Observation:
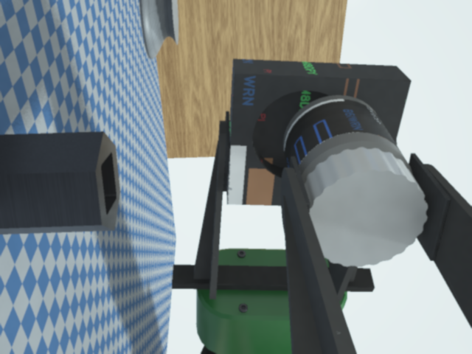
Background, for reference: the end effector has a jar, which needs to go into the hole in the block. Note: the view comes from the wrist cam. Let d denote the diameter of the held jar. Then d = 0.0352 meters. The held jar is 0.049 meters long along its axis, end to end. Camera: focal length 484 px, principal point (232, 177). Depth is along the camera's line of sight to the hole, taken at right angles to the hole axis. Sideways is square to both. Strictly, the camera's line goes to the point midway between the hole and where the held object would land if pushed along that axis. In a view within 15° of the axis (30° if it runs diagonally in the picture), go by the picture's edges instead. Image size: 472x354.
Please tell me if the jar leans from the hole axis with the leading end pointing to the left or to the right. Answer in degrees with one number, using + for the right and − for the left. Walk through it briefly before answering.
Leading end at (331, 138)
30 mm back along its center line: (350, 184)
If it were straight, that would be at (351, 182)
The difference has a component of 1.6 px to the left
At about 3.33 px/mm, that's 1.6 / 3.33 = 0.5 mm
Its tail end leans asin(0.5 / 30) = 1° that way, so its leading end points to the right
Answer: 1
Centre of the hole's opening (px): (302, 138)
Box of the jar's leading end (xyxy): [288, 98, 374, 175]
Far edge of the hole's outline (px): (318, 176)
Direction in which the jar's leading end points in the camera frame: [-0.02, -0.53, 0.84]
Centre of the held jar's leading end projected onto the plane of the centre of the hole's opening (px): (330, 136)
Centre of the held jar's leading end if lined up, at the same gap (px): (303, 140)
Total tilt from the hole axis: 1°
